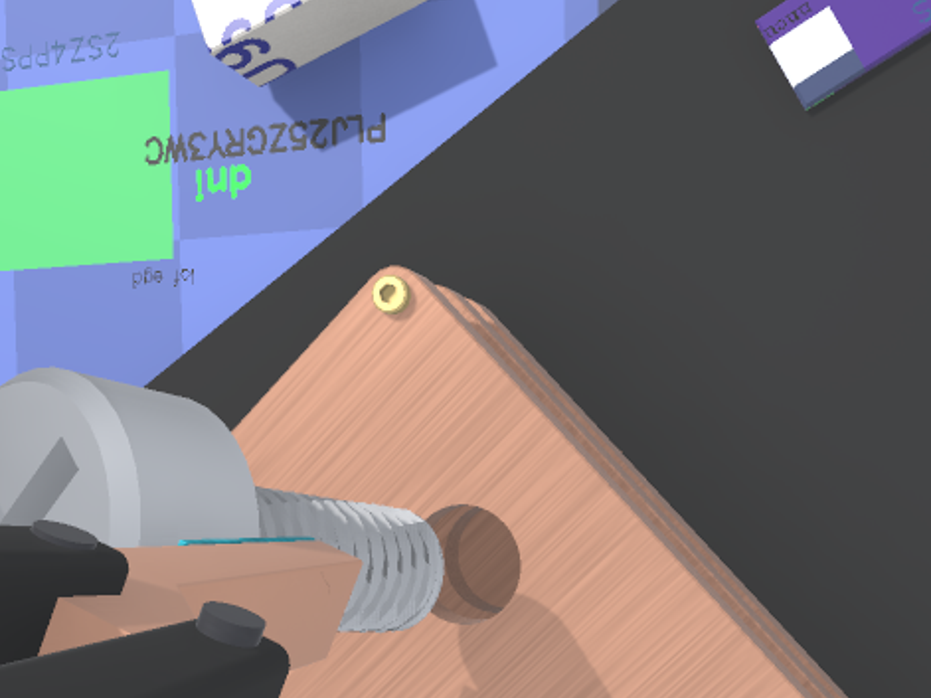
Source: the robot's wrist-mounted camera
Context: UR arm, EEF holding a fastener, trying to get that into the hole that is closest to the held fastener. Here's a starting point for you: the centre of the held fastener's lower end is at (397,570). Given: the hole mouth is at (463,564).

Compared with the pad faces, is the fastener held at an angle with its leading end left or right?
Right
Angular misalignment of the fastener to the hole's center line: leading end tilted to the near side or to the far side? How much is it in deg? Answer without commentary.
Near side, 15°
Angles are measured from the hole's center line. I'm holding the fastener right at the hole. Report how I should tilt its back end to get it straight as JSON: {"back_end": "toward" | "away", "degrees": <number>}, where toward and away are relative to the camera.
{"back_end": "toward", "degrees": 15}
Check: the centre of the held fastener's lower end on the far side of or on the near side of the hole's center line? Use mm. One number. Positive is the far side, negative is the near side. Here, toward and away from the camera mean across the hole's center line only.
3.6
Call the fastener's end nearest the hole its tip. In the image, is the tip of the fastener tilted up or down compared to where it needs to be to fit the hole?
down
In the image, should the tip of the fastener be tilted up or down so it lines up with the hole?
up
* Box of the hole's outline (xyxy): [407, 504, 520, 624]
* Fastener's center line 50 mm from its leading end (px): (121,547)
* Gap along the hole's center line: 19.5 mm
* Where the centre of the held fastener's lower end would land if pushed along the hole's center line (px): (443,562)
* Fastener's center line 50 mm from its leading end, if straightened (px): (214,605)
